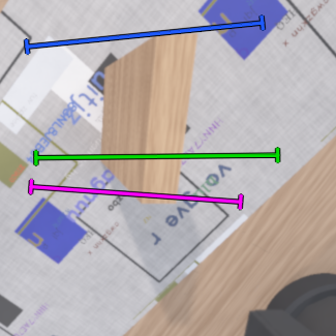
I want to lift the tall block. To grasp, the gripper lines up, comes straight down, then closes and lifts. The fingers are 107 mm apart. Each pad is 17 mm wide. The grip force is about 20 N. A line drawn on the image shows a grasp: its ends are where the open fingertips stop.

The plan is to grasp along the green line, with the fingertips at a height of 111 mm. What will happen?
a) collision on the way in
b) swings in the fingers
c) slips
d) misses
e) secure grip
e
